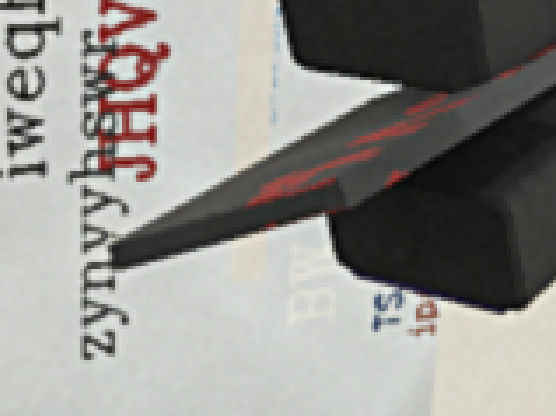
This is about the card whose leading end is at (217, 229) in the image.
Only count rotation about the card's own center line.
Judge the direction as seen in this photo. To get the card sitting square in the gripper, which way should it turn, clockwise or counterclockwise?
Clockwise
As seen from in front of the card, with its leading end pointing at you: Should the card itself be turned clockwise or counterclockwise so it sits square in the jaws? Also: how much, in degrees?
Clockwise, 22°
